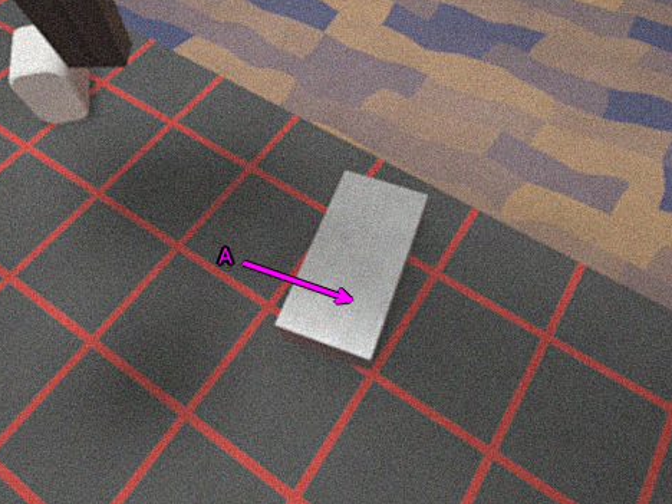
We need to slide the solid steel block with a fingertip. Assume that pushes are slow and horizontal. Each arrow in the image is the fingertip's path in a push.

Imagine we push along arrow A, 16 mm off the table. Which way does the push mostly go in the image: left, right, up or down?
right

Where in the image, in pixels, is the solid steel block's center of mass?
(356, 266)

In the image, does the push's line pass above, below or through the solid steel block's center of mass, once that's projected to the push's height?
Below it

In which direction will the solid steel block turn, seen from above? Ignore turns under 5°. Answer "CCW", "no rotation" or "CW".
CCW
